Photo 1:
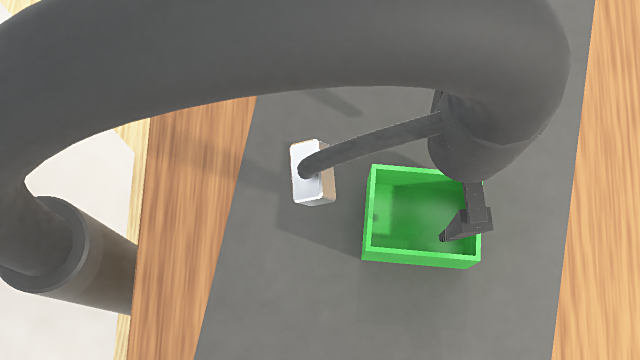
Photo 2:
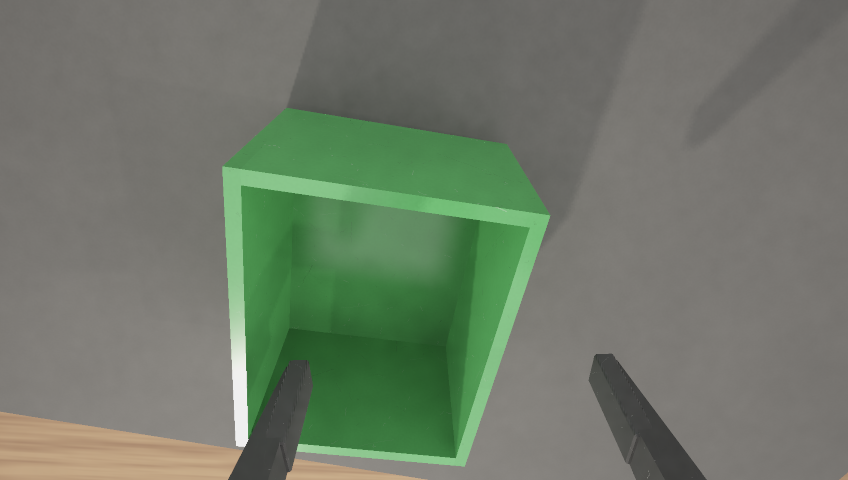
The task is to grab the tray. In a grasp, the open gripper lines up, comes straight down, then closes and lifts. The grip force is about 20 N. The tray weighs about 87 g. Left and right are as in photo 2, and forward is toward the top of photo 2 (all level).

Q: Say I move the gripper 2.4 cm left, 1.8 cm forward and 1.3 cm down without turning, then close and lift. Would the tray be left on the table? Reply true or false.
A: false

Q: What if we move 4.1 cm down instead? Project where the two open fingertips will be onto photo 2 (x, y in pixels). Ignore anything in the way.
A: (332, 295) and (554, 291)

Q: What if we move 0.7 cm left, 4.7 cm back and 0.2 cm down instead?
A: (308, 460) and (547, 454)

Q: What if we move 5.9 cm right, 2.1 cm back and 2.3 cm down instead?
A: (481, 366) and (709, 361)

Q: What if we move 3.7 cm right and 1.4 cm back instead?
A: (427, 401) and (693, 395)
